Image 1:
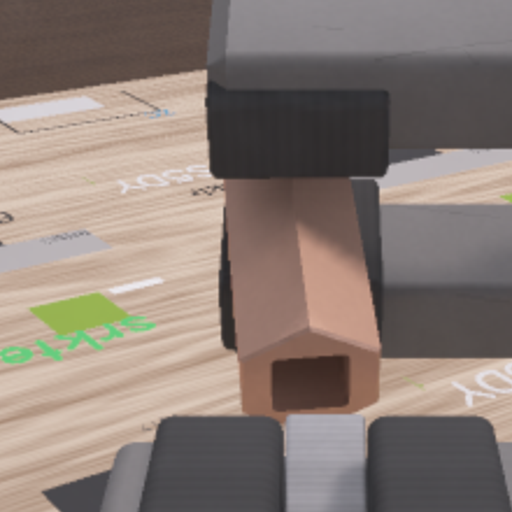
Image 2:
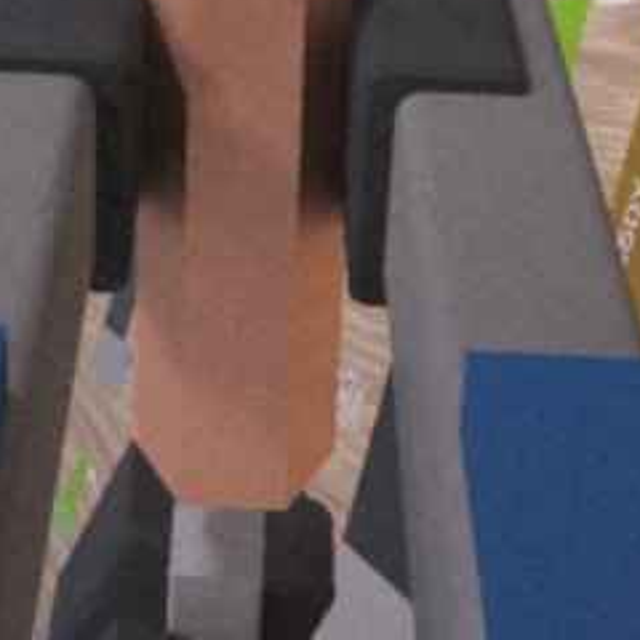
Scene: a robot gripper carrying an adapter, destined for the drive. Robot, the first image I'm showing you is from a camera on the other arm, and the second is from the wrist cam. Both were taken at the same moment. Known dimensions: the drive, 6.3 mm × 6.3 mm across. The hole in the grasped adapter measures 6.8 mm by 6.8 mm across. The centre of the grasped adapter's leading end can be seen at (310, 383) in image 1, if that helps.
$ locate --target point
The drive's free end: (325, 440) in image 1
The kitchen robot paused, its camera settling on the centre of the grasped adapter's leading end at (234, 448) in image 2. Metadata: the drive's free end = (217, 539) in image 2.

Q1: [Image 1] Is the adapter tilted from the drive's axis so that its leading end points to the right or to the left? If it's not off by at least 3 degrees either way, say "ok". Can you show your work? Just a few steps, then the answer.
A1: Leading end at (310, 383)
20 mm back along its center line: (290, 225)
If it were straight, that would be at (312, 228)
The difference has a component of 21.9 px to the left
At about 10.45 px/mm, that's 21.9 / 10.45 = 2.1 mm
Its tail end leans asin(2.1 / 20) = 6° that way, so its leading end points to the right
Answer: Right

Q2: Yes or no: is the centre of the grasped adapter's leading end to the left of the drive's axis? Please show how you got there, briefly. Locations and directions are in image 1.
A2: Leading end at (310, 383), drive at (325, 440)
Gap along the axis ≈ 7.0 mm
Pushed straight on, it lands at (310, 447)
Its miss has a component of 15.2 px to the left
Scale that way ≈ 12.25 px/mm
Offset = 15.2 / 12.25 = 1.2 mm
Answer: Yes

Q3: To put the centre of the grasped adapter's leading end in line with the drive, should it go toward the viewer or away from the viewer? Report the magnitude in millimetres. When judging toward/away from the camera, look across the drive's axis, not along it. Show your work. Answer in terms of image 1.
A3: Image 1: leading end at (310, 383), drive at (325, 440)
Image 2: leading end at (234, 448), drive at (217, 539)
Let g be the gap along the axis, d the offset away from image 1's camera, and s the offset to the right in image 1
s ≈ -1.2 mm
In image 1 it looks 4.8 mm out along the axis: 0.77 g - 0.64 d = 4.8
In image 2 it looks 0.8 mm across the axis (right is positive): 1.0 d + 0.01 s = 0.8
Solving: g = 6.9 mm, d = 0.8 mm
Answer: Toward, 0.8 mm

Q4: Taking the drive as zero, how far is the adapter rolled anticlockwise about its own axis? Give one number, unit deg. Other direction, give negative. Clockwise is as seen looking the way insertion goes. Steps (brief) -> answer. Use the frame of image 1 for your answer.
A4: Across its leading end, its midline runs from (240, 389) to (380, 378)
Matched to the drive, that would run from (240, 389) to (380, 378)
So it's rolled about 0°
Answer: 0

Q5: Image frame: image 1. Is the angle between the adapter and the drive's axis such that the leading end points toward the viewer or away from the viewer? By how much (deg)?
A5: Away, 1 degree
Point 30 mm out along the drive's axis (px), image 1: (325, 200)
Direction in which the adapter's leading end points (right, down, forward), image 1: [0.10, 0.67, -0.73]
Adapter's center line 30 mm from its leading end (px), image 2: (246, 48)
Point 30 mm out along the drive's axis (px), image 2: (237, 178)
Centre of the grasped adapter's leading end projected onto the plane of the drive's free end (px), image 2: (230, 525)

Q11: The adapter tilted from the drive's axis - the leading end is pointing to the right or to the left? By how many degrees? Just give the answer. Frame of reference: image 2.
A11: Right, 1 degree
